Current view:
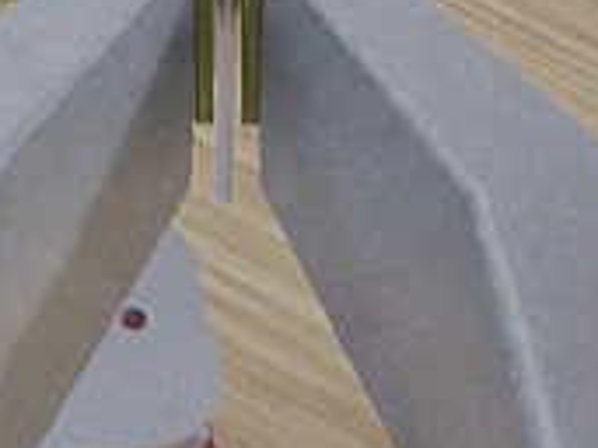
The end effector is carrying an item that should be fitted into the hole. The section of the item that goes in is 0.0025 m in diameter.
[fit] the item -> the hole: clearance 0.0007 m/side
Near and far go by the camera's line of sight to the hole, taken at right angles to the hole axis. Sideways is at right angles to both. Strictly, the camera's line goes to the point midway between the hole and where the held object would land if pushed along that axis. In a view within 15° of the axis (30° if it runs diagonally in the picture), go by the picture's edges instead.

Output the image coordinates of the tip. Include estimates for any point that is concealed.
(225, 204)

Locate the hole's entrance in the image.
(133, 318)

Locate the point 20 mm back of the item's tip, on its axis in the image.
(226, 119)

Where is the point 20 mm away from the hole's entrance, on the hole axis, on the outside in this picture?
(164, 243)

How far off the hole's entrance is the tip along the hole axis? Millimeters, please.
35.2 mm

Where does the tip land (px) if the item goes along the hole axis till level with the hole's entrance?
(161, 344)

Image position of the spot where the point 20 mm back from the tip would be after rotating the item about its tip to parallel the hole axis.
(271, 101)

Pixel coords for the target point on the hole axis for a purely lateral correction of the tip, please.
(191, 176)

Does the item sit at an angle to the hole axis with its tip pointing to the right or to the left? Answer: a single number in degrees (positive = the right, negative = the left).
11

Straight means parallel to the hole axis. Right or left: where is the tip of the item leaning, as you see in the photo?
right

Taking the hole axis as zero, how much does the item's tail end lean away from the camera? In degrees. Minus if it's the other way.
-13

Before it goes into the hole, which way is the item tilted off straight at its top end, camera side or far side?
Camera side

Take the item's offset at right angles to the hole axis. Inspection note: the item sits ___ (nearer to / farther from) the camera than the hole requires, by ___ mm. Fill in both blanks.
Nearer to, 2.2 mm

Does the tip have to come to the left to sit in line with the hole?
Yes

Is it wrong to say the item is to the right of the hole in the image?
No
